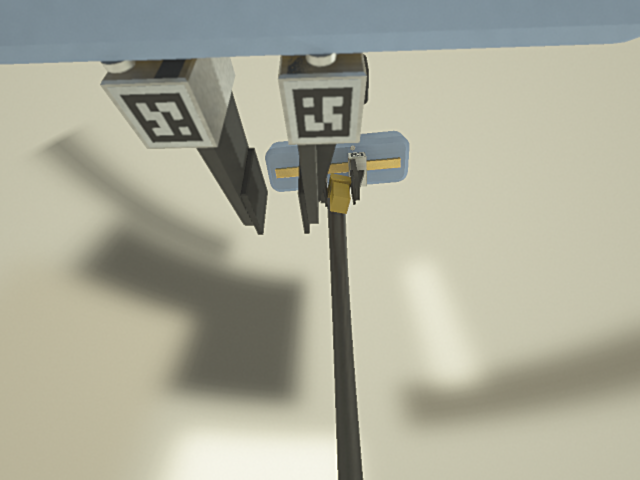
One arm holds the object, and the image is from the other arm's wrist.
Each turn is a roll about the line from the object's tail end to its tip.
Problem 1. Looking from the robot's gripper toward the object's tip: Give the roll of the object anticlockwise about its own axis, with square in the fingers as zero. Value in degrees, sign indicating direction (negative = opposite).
16
